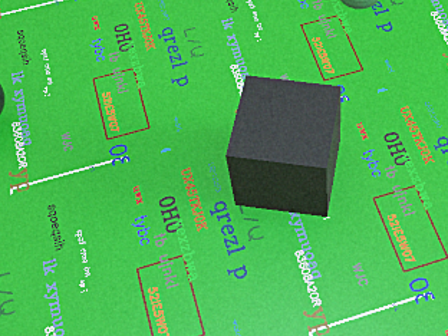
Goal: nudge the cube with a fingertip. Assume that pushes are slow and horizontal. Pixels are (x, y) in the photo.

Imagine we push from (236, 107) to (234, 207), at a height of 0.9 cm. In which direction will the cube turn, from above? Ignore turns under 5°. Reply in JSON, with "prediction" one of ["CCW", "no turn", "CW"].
{"prediction": "CCW"}
